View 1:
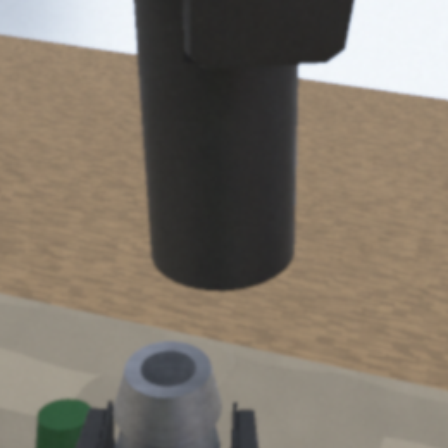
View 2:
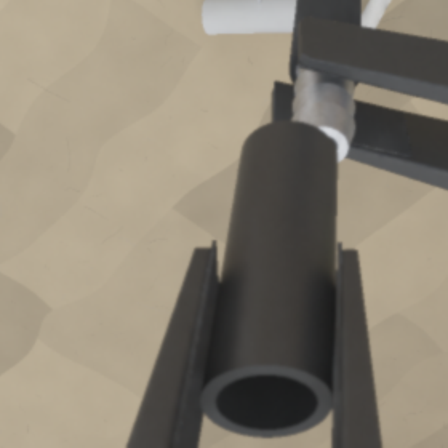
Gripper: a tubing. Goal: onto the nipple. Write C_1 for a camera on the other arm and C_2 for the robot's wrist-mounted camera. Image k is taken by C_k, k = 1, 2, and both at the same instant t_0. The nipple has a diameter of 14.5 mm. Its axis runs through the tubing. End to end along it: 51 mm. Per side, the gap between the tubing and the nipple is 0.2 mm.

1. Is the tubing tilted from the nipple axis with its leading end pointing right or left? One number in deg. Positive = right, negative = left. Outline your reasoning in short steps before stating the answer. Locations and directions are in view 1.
Leading end at (223, 250)
20 mm back along its center line: (220, 115)
If it were straight, that would be at (228, 114)
The difference has a component of 8.3 px left
At about 8.11 px/mm, that's 8.3 / 8.11 = 1.0 mm
Its back end leans asin(1.0 / 20) = 3° that way, so its leading end points right
=> 3
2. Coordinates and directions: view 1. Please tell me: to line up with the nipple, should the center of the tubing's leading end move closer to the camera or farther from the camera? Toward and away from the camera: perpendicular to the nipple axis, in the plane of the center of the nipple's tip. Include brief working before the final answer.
View 1: leading end at (223, 250), nipple at (168, 368)
View 2: leading end at (289, 155), nipple at (321, 147)
Let g be the gap along the axis, d the offset away from view 1's camera, and s the offset to the right in view 1
s ≈ 7.0 mm
In view 1 it looks 15.2 mm out along the axis: 0.77 g + 0.64 d - 0.02 s = 15.2
In view 2 it looks -6.2 mm across the axis (right is positive): -0.97 d + 0.25 s = -6.2
Solving: g = 13.1 mm, d = 8.2 mm
=> Closer
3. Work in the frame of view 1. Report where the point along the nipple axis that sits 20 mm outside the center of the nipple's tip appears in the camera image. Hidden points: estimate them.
(168, 238)
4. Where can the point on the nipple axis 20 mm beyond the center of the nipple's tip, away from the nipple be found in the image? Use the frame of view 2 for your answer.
(318, 214)
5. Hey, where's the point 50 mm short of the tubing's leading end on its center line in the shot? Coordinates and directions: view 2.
(267, 395)
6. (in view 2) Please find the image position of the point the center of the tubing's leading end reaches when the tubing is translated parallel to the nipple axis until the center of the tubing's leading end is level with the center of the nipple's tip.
(294, 114)
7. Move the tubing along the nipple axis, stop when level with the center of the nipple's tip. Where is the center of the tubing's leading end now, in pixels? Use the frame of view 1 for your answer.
(220, 329)
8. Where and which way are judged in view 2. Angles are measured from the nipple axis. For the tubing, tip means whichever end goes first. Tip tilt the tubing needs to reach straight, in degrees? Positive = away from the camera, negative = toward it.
+3°
